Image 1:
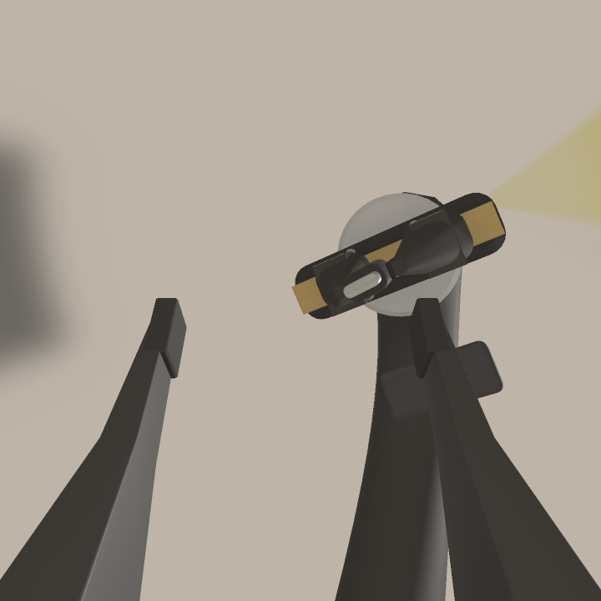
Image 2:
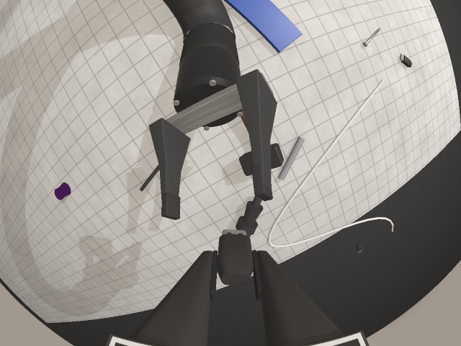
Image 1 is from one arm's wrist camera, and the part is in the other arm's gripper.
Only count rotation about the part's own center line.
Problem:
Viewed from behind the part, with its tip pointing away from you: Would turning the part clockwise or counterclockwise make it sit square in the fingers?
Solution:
Counterclockwise

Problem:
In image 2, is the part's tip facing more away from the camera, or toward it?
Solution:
Away
